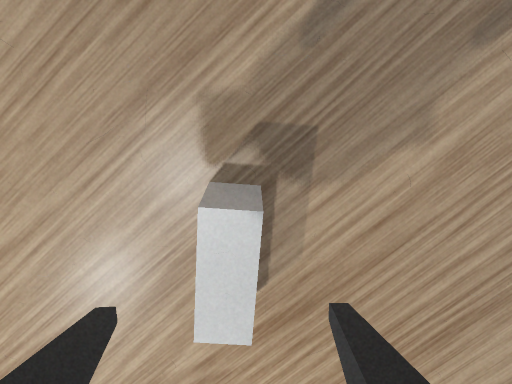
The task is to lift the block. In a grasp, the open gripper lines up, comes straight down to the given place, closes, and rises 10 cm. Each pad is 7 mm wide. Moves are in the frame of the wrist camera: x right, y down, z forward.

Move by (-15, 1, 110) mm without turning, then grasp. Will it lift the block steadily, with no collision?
Yes

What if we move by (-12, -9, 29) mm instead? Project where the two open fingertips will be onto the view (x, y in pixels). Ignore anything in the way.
(114, 268) and (284, 265)

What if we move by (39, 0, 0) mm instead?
(235, 313) and (447, 310)
